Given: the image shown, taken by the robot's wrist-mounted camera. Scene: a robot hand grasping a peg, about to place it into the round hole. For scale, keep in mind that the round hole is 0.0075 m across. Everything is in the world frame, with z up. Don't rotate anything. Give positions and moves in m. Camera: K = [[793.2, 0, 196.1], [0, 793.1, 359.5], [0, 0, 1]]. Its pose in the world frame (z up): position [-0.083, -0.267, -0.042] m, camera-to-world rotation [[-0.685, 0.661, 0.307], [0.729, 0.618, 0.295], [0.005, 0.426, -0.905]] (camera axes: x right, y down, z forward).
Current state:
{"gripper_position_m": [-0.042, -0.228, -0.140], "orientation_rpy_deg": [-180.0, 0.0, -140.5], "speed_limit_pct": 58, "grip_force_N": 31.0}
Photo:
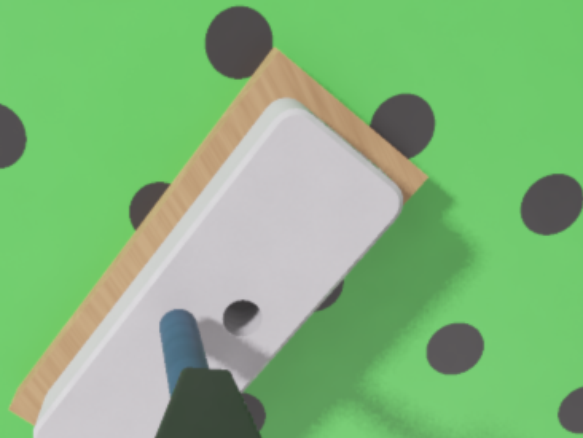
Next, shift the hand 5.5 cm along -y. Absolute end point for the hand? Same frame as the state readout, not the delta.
[-0.042, -0.283, -0.140]

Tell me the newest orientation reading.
[-180.0, 0.0, -140.5]
